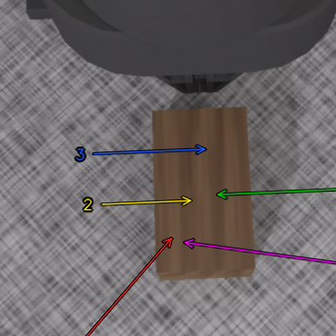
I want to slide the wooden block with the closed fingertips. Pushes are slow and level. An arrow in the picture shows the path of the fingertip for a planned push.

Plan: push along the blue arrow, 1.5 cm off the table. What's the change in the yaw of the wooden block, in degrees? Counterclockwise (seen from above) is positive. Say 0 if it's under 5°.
-41
